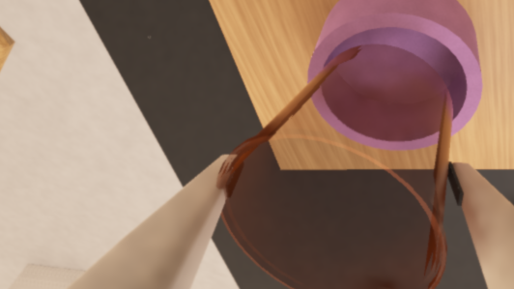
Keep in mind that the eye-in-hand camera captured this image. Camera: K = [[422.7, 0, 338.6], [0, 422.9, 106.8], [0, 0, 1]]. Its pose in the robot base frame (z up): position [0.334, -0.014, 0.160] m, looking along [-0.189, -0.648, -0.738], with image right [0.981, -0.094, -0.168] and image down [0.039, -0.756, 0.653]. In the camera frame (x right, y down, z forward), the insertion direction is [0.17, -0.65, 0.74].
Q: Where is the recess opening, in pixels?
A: (391, 90)
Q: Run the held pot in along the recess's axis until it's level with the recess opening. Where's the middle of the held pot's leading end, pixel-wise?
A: (384, 90)
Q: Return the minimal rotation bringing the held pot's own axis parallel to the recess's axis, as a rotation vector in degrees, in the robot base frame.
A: [9, 9, 0]
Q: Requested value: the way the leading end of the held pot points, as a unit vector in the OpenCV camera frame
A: [0.33, -0.52, 0.79]
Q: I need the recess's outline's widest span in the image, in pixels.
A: 146 px
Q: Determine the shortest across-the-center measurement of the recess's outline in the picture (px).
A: 113 px
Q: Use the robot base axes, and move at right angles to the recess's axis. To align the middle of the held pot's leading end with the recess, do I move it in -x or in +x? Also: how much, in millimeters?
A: +x, 2.8 mm
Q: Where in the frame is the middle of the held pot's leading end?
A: (381, 108)
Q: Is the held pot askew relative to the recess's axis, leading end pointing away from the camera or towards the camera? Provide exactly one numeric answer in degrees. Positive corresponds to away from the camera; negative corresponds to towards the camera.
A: 8
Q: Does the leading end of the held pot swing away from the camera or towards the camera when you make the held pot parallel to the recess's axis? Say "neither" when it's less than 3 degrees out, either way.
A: towards
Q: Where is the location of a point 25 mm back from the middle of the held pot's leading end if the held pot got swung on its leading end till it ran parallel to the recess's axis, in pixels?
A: (374, 158)
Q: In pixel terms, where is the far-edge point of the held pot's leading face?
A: (373, 160)
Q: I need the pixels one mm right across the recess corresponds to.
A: 2.6
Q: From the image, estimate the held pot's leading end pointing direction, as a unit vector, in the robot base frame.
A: [0.15, -0.15, -0.98]
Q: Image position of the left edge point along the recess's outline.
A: (320, 81)
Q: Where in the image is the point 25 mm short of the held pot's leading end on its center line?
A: (362, 148)
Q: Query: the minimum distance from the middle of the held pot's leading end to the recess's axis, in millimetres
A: 2.8 mm
